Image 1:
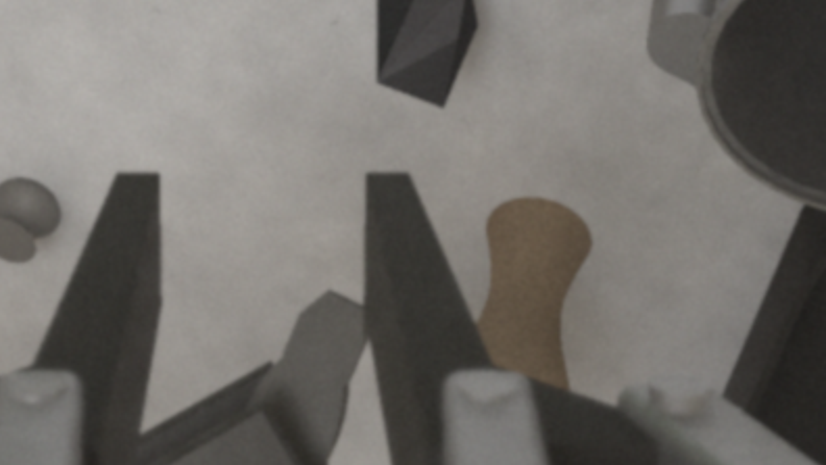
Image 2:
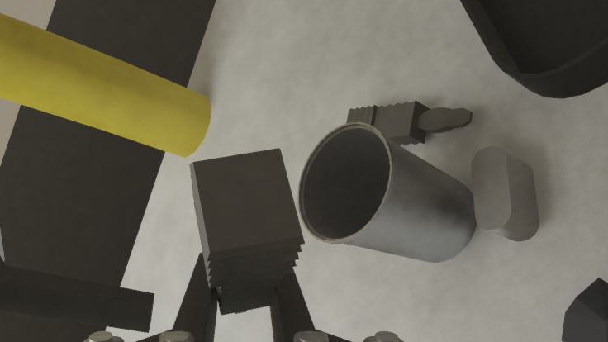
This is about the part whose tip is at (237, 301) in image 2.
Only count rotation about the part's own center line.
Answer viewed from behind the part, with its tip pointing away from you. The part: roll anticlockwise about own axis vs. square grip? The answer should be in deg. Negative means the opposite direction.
11.4

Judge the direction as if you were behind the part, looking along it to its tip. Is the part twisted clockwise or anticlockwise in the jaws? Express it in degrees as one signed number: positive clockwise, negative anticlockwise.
-11.4

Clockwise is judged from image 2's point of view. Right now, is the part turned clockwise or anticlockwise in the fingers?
anticlockwise

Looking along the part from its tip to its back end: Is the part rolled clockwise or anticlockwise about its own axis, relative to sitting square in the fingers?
clockwise

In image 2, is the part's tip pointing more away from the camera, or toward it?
away
